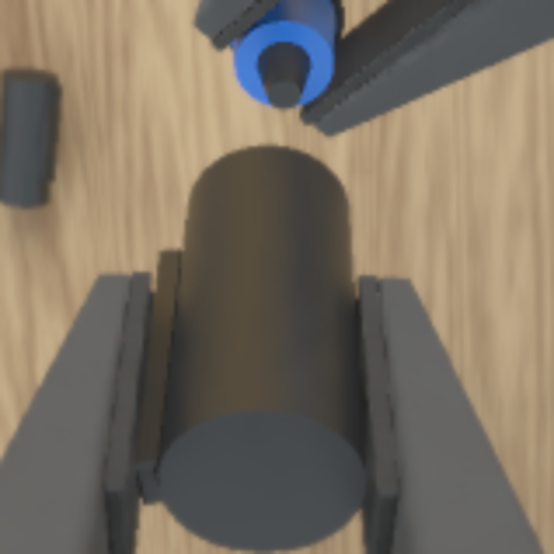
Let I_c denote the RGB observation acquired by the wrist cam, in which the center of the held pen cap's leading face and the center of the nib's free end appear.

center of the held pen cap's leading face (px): (268, 212)
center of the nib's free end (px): (284, 95)
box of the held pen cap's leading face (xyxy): [187, 143, 349, 276]
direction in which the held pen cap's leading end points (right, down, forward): [0.03, -0.63, 0.78]
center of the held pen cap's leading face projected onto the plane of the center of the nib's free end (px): (268, 97)
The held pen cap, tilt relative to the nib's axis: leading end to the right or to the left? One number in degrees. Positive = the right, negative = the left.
1
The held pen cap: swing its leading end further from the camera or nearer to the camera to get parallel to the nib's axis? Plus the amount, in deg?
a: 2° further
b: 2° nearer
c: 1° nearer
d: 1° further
b
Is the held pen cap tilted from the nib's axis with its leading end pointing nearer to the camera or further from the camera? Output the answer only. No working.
further
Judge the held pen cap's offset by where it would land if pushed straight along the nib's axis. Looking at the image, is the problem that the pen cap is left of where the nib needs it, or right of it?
It's left of it.
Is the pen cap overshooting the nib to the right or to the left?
left
